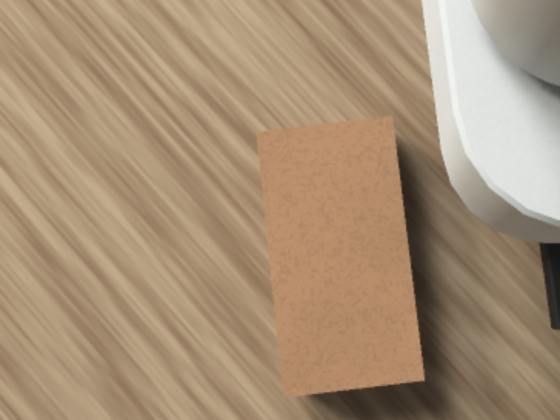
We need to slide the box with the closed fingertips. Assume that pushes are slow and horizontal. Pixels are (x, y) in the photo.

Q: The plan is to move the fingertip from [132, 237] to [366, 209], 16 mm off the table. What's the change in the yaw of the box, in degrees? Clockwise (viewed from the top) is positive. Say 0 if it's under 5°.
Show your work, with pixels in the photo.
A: In the photo, it goes mostly right.
The center of mass is at [342, 255].
The push's line passes above the center of mass.
Pushing right, above the center of mass, turns it clockwise.
Answer: 23
